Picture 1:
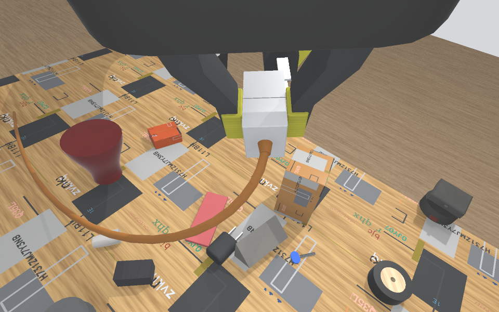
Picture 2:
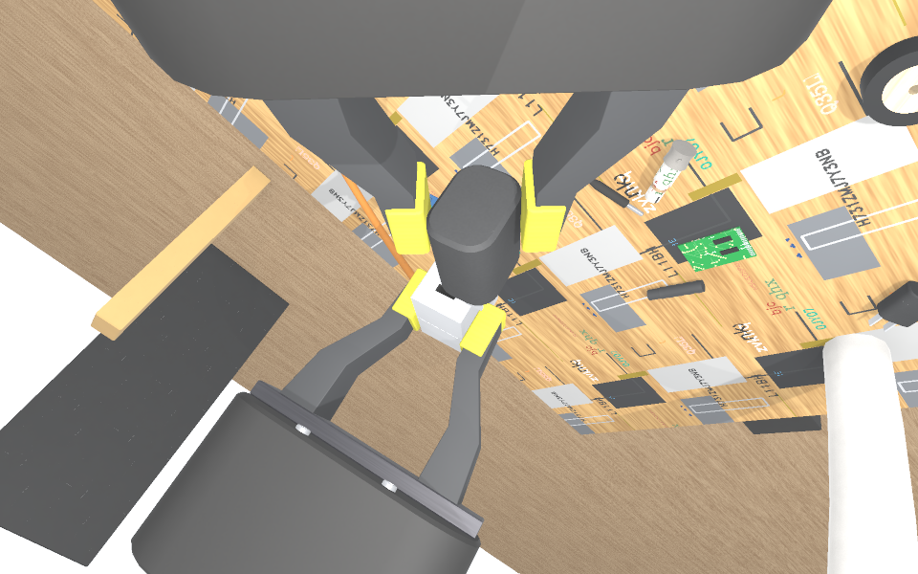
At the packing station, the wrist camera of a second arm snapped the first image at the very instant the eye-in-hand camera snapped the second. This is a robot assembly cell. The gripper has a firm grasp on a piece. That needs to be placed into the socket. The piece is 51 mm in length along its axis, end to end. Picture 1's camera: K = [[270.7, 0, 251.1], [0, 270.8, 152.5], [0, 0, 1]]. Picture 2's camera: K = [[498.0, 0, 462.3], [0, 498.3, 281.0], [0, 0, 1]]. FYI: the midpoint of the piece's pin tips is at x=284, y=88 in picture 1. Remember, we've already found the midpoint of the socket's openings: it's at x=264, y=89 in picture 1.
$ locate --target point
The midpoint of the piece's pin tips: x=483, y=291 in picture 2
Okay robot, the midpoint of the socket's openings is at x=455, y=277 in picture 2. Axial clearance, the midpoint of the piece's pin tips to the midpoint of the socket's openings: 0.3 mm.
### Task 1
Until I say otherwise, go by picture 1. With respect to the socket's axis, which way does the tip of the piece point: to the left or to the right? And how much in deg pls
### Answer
Right, 3°

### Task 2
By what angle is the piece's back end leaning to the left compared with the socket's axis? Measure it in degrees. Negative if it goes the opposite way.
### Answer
3

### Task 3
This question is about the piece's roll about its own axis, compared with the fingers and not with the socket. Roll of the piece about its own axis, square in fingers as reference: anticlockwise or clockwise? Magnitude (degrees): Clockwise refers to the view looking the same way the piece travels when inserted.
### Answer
Clockwise, 30°

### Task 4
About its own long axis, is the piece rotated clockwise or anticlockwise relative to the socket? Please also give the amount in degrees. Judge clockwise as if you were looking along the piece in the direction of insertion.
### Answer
0°
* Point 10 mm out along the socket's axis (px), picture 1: x=263, y=77
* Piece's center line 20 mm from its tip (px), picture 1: x=281, y=64
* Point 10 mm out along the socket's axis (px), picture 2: x=454, y=264
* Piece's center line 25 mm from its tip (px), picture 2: x=479, y=255
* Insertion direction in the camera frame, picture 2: [0.04, 0.44, 0.90]
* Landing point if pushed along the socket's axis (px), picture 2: x=483, y=291
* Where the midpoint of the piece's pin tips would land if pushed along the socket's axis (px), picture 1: x=284, y=89
